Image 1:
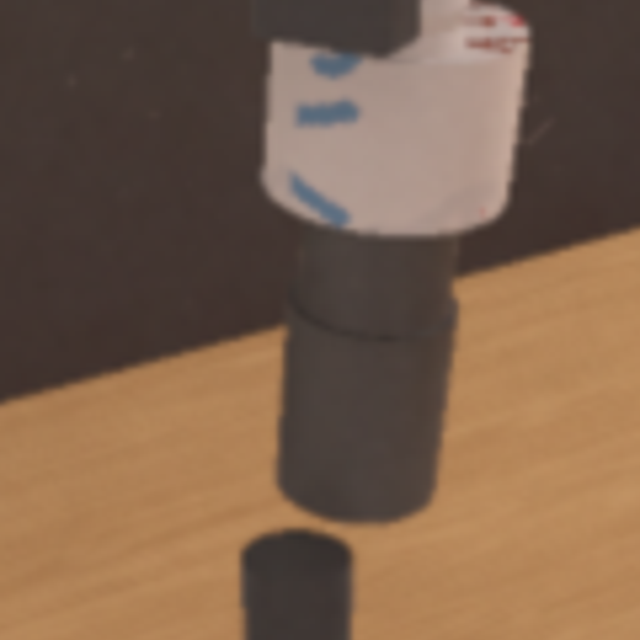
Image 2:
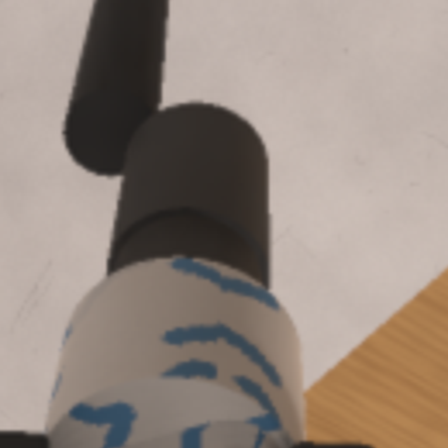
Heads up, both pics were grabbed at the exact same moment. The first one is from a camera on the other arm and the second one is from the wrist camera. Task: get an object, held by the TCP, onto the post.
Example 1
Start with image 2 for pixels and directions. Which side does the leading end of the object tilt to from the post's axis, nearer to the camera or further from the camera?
nearer
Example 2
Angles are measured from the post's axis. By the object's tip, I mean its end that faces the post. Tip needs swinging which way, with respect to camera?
Away from the camera.
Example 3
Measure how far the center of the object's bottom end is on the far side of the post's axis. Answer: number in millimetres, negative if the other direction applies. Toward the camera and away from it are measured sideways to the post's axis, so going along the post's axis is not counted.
1.2
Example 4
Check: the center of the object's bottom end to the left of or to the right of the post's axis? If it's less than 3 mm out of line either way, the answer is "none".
right
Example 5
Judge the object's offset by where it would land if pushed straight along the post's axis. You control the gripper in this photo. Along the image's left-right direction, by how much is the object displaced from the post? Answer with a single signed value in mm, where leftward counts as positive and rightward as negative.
-10.4 mm
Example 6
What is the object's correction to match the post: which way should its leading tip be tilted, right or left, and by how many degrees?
Left, 2 degrees
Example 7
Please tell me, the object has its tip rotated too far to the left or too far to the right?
Too far to the right.
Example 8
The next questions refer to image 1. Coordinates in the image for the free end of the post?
(297, 555)
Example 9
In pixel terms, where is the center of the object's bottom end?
(355, 484)
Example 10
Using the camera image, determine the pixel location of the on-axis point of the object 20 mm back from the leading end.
(373, 303)
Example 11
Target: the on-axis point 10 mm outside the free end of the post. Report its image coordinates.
(296, 464)
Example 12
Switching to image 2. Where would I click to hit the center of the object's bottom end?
(197, 163)
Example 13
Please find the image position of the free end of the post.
(110, 133)
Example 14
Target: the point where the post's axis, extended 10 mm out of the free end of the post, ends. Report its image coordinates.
(103, 174)
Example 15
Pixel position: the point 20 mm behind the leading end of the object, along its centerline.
(188, 276)
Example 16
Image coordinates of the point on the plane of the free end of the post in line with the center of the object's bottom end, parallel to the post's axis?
(197, 149)
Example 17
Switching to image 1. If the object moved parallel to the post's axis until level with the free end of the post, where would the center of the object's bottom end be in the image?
(354, 514)
